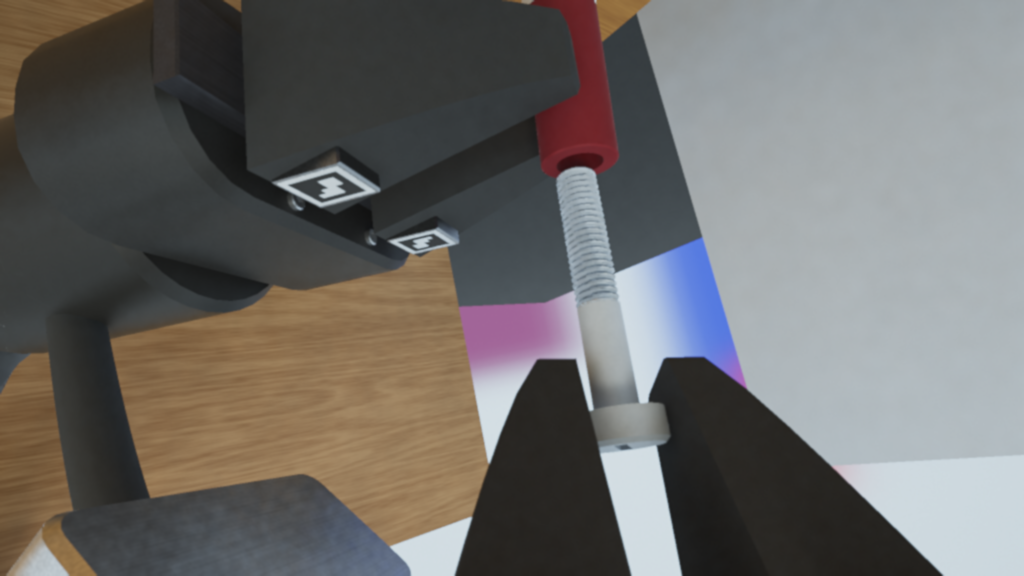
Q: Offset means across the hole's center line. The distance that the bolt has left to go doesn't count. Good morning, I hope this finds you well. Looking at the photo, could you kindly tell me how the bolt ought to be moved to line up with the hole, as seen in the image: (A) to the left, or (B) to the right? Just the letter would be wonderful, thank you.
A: B
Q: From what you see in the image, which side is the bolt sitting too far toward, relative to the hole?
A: The left
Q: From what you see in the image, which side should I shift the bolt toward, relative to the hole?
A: The right
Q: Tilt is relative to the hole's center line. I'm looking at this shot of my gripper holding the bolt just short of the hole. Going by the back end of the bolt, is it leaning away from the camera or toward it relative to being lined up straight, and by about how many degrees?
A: Toward the camera, 10°
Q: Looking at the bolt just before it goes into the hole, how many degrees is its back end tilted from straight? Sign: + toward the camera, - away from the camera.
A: +10°
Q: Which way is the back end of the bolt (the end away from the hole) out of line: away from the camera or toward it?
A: Toward it
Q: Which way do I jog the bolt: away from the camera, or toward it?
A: toward
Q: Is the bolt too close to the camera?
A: No.
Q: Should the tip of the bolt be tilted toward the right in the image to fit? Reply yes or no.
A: yes
